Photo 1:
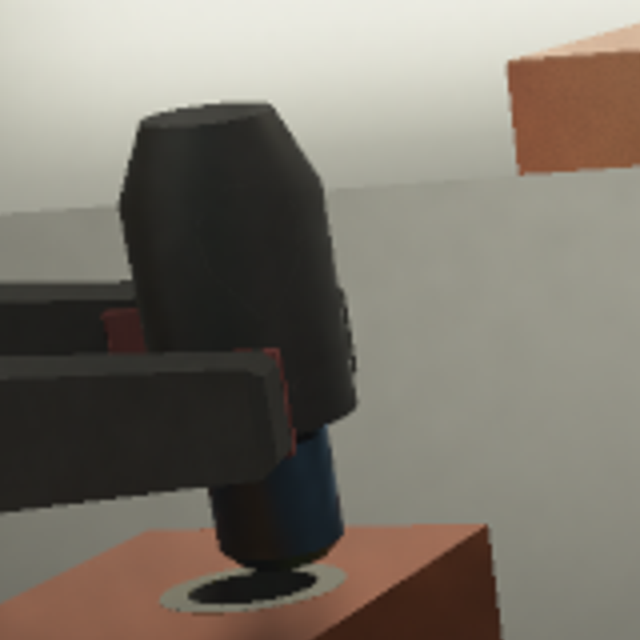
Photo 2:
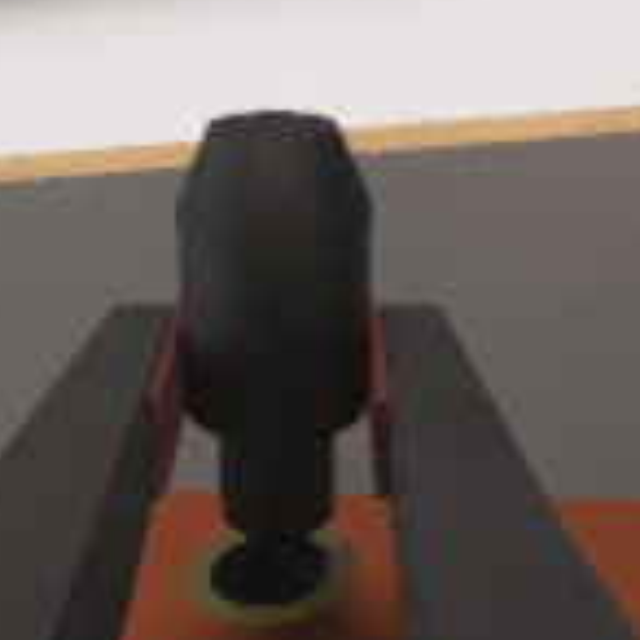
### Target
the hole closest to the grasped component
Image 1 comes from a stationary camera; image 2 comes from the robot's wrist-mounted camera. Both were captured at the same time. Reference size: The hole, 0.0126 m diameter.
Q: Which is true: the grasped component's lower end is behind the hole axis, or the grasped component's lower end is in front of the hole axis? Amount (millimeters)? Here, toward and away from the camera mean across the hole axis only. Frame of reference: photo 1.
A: in front, 2.2 mm
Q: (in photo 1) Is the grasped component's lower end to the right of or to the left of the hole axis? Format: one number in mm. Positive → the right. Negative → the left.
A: 3.4
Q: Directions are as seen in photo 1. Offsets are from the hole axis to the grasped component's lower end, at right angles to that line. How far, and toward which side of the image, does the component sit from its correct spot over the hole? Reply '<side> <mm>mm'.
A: right 3.4mm
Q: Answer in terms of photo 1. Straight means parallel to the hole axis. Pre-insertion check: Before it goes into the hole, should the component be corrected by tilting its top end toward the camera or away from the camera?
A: Its top end should be tilted 5° away from the camera.
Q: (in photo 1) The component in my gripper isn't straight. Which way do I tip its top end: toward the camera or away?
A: Away from the camera.
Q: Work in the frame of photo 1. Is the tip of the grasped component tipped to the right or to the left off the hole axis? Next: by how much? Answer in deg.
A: right, 1 deg
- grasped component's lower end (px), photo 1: [285, 556]
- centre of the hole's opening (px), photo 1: [253, 587]
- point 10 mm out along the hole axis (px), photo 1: [237, 486]
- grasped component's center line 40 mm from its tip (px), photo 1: [210, 134]
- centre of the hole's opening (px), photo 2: [270, 569]
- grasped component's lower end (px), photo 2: [278, 521]
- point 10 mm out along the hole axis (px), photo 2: [259, 484]
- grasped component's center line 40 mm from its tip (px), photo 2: [272, 143]
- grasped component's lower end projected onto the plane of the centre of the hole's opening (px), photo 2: [281, 546]
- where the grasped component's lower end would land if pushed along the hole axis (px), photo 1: [289, 588]
